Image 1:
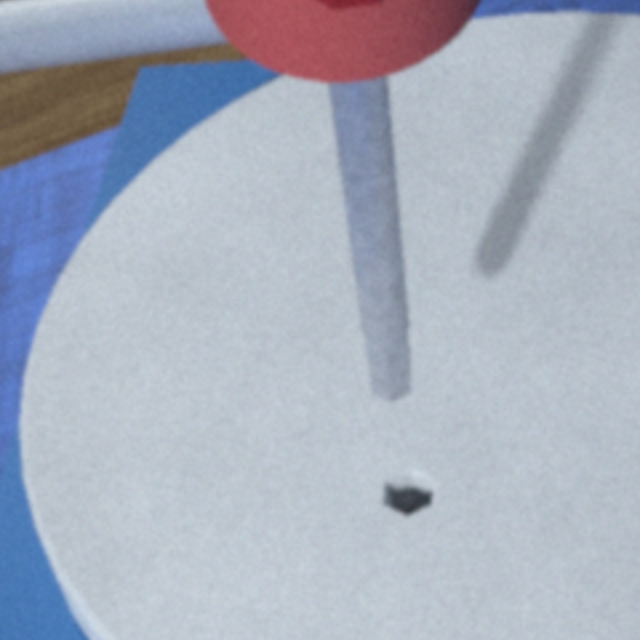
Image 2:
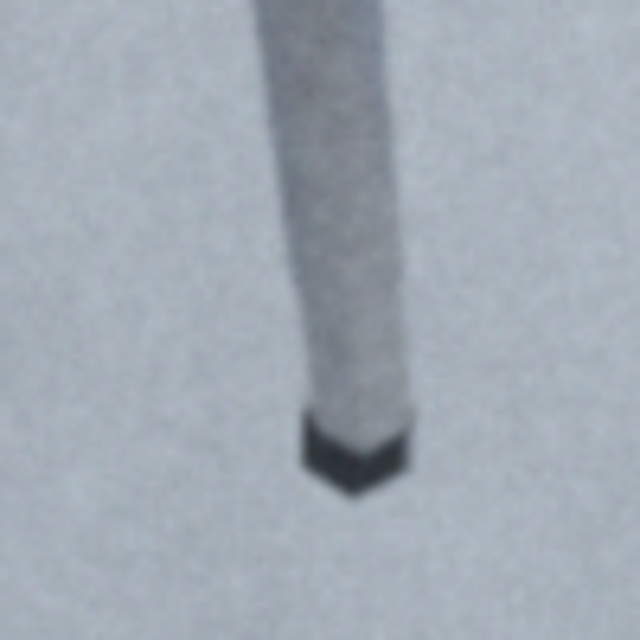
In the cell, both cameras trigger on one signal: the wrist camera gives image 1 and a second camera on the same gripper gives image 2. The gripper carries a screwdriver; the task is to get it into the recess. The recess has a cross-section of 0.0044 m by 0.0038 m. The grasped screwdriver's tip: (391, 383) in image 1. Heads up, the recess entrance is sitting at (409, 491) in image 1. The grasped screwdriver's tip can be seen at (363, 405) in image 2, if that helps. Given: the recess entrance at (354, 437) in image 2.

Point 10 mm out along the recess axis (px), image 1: (393, 408)
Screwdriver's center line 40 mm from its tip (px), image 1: (358, 89)
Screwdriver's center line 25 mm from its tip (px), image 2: (319, 13)
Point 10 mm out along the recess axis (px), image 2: (366, 401)
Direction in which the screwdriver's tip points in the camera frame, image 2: [0.06, 0.63, 0.77]
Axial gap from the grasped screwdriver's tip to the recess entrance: 12 mm
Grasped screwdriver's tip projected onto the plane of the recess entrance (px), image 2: (348, 450)
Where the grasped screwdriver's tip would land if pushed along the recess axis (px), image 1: (411, 487)

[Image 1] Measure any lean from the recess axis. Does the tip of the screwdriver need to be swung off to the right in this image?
Yes.

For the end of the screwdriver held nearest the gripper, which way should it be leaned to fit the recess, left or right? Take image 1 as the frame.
left

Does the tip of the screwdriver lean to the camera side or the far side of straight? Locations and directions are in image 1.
It leans to the far side, by 18°.

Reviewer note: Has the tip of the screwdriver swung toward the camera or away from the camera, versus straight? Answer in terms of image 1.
The tip has swung 18° away from the camera.

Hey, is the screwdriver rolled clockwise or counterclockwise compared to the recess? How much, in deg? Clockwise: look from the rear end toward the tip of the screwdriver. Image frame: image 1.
Counterclockwise, 3°

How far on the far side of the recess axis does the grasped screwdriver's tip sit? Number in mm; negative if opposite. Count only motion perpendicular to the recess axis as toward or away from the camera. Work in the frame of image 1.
0
